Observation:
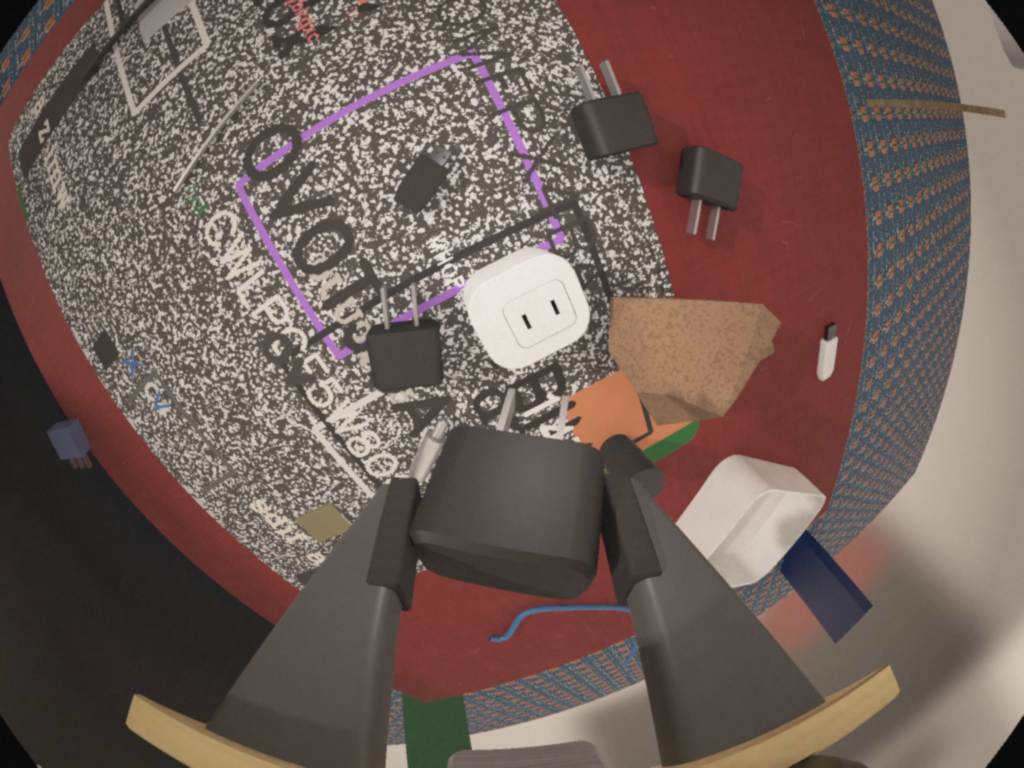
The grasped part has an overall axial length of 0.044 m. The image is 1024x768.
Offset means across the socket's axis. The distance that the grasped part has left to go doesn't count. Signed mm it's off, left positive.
18 mm
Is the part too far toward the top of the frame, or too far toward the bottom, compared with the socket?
Too far toward the bottom
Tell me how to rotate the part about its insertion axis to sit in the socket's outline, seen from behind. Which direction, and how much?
Counterclockwise, 25.5 degrees
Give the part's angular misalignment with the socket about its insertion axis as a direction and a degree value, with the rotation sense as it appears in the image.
clockwise 25.5 deg
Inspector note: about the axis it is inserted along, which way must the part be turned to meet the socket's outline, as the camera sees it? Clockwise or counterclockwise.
counterclockwise
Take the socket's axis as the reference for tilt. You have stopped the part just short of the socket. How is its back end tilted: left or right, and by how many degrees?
Left, 22.2°
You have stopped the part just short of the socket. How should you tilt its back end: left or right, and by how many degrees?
Right, 22.2°
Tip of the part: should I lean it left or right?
Left.
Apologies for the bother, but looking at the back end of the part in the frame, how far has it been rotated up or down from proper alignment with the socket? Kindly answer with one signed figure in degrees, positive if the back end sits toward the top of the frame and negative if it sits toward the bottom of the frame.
-15.1°
